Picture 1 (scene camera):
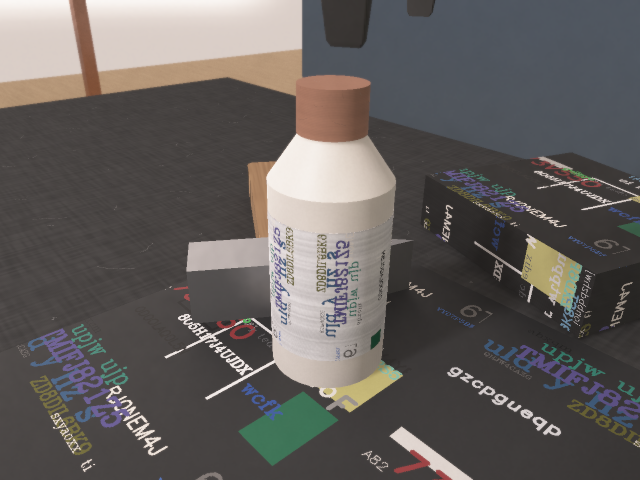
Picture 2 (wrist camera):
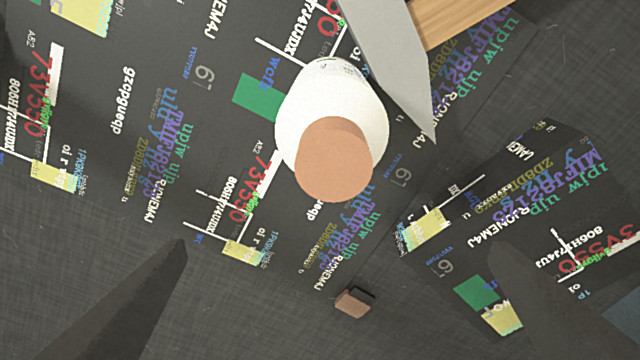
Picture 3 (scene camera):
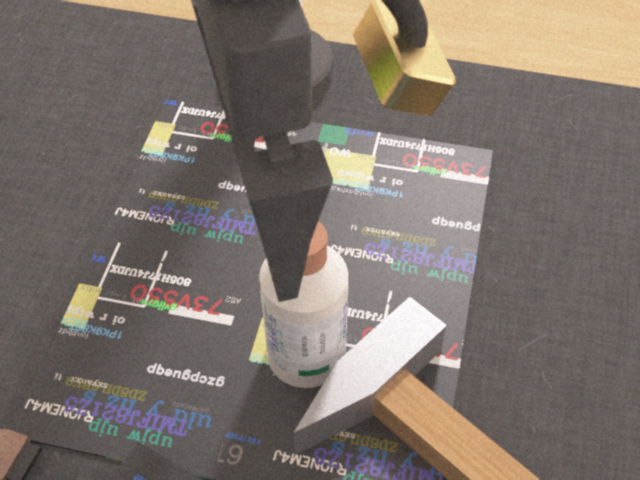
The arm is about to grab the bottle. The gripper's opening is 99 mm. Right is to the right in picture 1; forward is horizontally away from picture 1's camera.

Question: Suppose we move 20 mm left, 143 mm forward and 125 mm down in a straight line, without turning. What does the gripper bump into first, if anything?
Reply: The bottle
